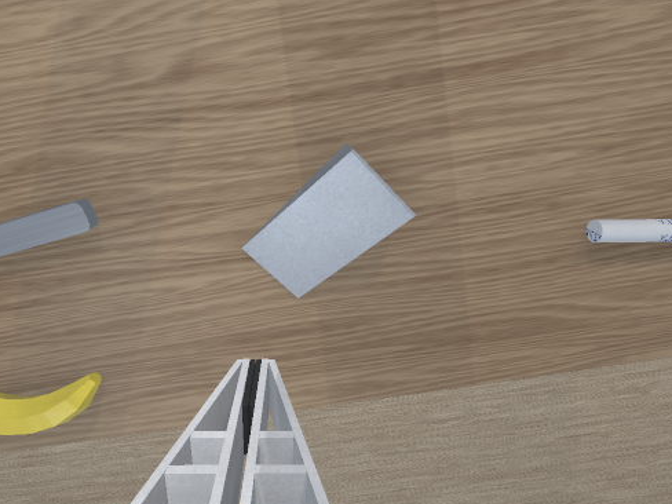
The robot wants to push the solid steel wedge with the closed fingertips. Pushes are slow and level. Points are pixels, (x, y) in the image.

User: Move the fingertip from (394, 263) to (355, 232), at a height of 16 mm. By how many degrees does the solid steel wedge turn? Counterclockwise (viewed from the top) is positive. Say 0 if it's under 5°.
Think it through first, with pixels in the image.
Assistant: In the image, it goes mostly left.
The center of mass is at (337, 214).
The push's line passes through the center of mass.
Pushing left, through the center of mass, slides it with almost no turn.
Answer: 0
